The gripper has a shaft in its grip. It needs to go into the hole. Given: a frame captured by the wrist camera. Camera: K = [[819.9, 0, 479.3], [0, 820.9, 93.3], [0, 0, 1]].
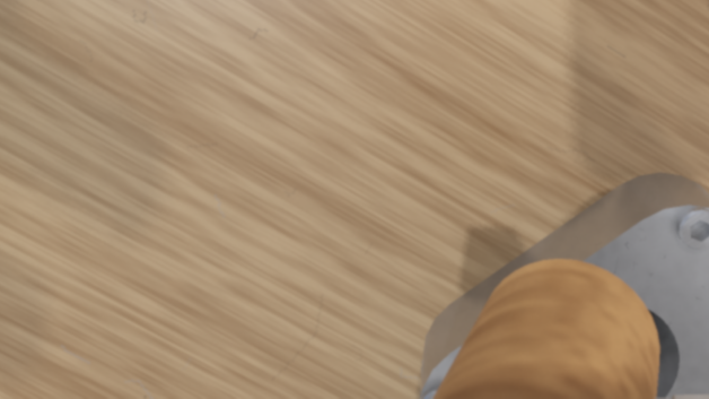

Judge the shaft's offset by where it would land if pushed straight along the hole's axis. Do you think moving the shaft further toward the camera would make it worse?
Yes
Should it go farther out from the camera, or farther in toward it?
Farther out from the camera, 22.4 mm.
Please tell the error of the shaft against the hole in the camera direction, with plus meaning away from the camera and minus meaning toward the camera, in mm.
-22.4 mm
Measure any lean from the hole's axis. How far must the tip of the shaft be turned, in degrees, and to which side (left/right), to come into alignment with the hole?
16 degrees, left
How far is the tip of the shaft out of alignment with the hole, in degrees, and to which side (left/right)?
16 degrees, right
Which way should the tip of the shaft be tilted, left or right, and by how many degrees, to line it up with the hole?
Left, 16 degrees
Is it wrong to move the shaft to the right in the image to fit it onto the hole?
No
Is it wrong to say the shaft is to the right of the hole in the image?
Yes
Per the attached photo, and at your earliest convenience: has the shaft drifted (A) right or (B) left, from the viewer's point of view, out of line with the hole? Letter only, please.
B
